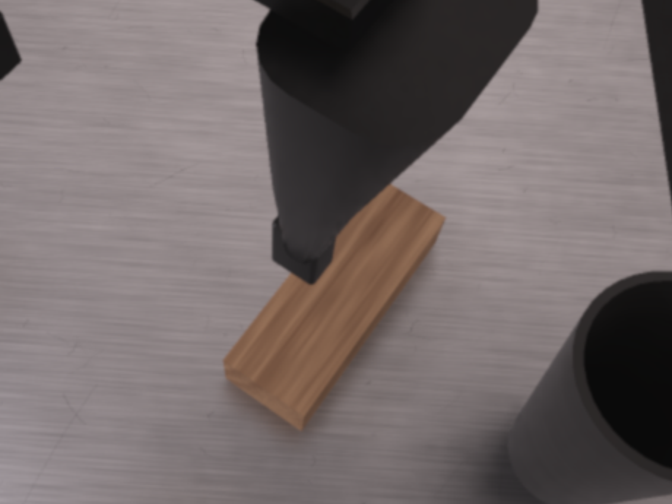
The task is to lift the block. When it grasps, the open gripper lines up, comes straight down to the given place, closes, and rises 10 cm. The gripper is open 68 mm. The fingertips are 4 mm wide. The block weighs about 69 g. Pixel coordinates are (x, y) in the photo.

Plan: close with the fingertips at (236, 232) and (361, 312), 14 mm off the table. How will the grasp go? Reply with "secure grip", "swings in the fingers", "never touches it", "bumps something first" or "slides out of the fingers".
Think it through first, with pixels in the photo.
Way in: a finger hits the block at (382, 306).
Answer: bumps something first
